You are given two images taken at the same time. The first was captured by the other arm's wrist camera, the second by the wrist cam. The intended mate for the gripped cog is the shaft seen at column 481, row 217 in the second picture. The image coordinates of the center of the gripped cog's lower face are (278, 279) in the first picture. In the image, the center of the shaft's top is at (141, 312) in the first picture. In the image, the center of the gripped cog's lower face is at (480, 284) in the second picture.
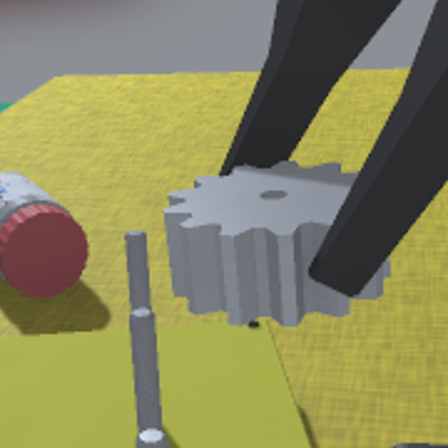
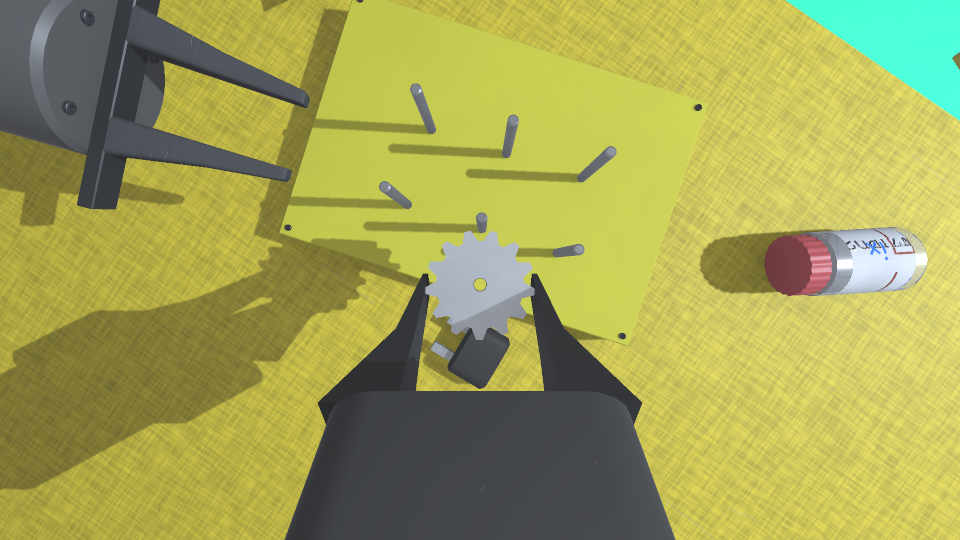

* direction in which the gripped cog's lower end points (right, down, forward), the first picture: [0.14, 0.90, 0.41]
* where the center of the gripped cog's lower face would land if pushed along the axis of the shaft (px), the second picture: (480, 284)
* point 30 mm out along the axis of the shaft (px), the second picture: (481, 209)
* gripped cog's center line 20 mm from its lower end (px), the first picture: (273, 196)

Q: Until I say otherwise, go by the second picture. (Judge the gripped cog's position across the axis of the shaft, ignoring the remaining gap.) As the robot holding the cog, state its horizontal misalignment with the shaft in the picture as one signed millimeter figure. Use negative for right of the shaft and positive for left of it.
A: +0.8 mm
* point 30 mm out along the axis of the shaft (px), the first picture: (132, 182)

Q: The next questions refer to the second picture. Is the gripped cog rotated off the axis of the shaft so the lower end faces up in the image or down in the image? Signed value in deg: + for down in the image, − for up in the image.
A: +3

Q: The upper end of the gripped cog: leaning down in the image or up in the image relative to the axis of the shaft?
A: up
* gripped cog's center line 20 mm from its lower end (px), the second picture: (480, 284)
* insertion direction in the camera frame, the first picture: [0.08, 0.91, 0.40]

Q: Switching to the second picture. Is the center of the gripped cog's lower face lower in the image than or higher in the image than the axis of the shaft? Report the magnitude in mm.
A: lower, 33.0 mm

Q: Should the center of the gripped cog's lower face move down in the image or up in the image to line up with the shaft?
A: up
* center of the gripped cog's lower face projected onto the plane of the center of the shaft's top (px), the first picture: (279, 284)
